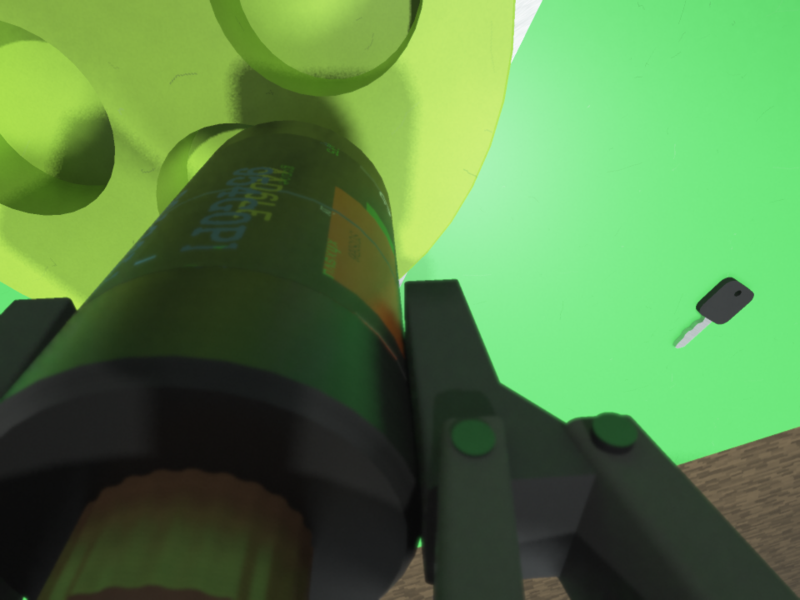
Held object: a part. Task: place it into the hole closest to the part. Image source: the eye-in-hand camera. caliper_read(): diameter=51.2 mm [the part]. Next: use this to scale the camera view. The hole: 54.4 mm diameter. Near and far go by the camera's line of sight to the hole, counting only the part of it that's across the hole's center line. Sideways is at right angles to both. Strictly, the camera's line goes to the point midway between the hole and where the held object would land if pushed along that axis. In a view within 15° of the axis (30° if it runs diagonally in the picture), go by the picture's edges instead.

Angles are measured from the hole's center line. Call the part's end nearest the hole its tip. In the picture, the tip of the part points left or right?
left
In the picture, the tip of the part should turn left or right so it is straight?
right
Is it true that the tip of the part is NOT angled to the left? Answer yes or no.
no
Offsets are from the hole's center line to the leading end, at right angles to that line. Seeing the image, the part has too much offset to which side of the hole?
The right
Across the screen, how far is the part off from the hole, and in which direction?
12 mm to the right
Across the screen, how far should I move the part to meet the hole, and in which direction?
12 mm to the left
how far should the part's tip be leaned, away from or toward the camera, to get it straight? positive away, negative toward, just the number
-2.7°
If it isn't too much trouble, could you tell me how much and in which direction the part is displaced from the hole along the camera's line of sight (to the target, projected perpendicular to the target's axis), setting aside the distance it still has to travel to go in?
17 mm toward the camera
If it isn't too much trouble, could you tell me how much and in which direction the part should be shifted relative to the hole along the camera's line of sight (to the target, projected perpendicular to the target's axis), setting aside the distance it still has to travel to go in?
17 mm away from the camera
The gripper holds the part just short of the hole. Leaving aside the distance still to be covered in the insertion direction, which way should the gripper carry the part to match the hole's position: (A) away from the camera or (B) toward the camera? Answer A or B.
A
